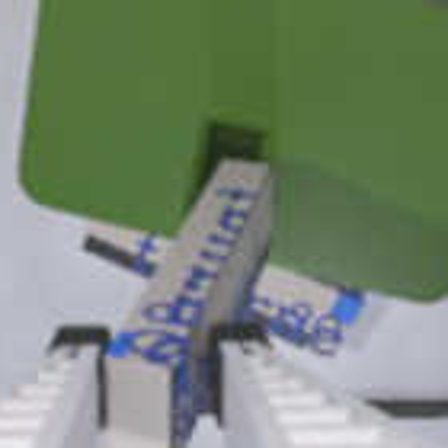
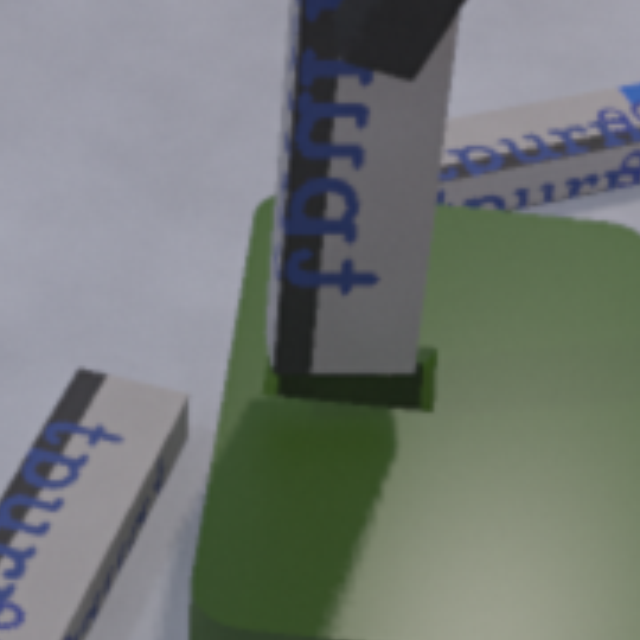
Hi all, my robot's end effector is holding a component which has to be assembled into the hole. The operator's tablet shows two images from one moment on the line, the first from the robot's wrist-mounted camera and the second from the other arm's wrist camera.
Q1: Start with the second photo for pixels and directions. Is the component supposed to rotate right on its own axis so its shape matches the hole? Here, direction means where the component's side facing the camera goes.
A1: No
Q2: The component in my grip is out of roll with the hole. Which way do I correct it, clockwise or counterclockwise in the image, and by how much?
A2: Clockwise, by 11°.
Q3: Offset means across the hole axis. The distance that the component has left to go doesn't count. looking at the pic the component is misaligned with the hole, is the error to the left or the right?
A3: to the left
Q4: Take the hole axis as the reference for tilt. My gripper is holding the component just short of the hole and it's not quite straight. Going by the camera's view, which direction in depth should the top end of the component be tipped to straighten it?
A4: Toward the camera
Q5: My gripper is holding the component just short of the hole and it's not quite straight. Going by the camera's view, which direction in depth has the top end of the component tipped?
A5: Away from the camera
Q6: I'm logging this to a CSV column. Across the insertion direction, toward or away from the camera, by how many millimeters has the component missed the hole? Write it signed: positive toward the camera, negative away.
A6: 6.4
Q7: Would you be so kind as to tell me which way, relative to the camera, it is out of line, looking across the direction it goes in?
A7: Toward the camera
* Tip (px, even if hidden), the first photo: (247, 206)
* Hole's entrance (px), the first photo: (226, 177)
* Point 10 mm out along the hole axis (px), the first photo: (220, 195)
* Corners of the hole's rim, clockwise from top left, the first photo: (210, 124), (264, 138), (242, 227), (190, 214)
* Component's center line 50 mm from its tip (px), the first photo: (190, 321)
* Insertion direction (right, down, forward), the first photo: [0.21, -0.48, 0.85]
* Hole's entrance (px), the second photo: (351, 371)
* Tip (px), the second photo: (338, 356)
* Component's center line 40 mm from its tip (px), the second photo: (361, 124)
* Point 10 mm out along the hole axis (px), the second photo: (356, 322)
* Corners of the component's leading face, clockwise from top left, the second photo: (269, 339), (399, 338), (409, 374), (276, 375)
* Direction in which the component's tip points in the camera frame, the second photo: [-0.05, 0.77, 0.63]
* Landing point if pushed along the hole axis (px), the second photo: (334, 394)
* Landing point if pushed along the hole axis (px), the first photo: (251, 192)
